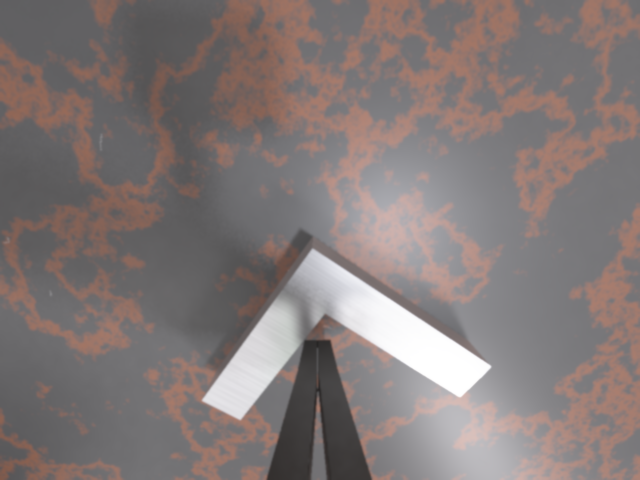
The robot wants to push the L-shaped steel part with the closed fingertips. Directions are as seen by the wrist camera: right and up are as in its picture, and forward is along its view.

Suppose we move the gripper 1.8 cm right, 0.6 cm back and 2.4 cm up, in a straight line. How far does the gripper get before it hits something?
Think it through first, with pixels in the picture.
Path of the gripper's tip: [317, 349] to [355, 303]
Height above the table: 0.9 cm to 0.8 cm
After 1.5 cm, a finger hits the L-shaped steel part at [353, 330].
Answer: About 1.5 cm

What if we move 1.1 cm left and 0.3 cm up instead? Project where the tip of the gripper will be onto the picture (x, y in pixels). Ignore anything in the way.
[295, 342]
